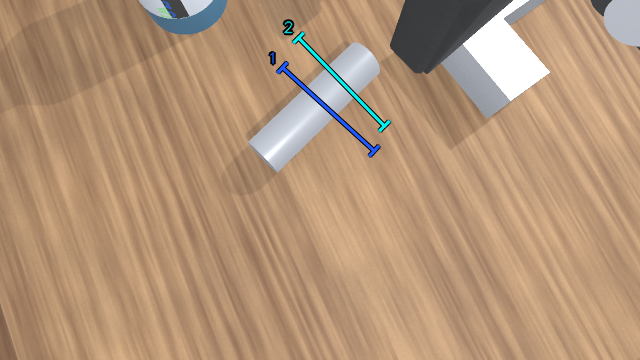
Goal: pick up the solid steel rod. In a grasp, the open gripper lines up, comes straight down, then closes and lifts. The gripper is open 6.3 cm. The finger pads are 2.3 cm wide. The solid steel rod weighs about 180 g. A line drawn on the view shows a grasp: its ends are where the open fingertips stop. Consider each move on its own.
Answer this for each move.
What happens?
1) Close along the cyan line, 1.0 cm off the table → It's held firmly, and lifts cleanly.
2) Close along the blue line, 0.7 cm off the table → It's held firmly, and lifts cleanly.
